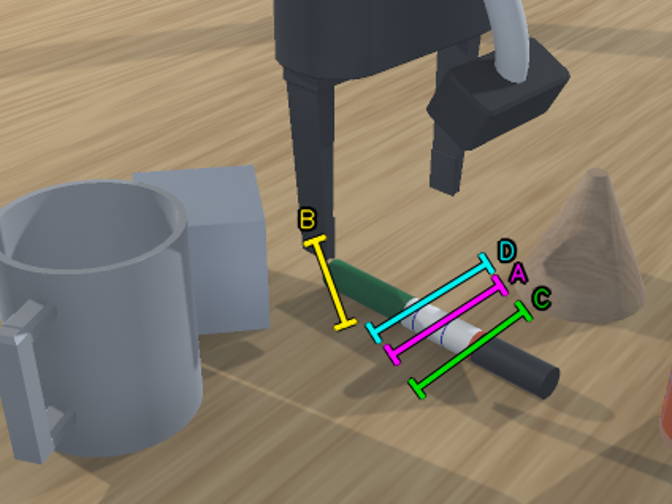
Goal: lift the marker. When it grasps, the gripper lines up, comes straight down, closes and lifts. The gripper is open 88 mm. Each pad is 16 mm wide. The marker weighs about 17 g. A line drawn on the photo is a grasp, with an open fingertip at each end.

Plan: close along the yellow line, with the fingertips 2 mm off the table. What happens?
It slips out as the fingers close.
